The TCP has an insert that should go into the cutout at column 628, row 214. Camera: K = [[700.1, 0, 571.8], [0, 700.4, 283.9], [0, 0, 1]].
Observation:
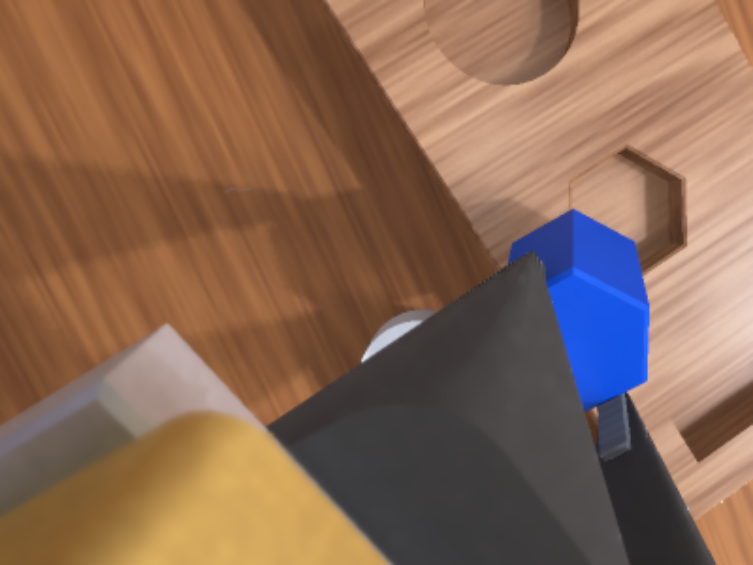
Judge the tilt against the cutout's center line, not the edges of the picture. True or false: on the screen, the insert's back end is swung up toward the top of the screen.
False

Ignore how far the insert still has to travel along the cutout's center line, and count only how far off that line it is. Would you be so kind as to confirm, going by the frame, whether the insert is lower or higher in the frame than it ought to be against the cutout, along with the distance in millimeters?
Lower, 13.9 mm

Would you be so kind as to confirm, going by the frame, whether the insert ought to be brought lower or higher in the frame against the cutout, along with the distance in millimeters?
Higher, 13.9 mm

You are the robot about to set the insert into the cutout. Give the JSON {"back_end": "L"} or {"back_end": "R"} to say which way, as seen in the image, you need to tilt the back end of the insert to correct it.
{"back_end": "R"}

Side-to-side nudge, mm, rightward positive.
17.0 mm
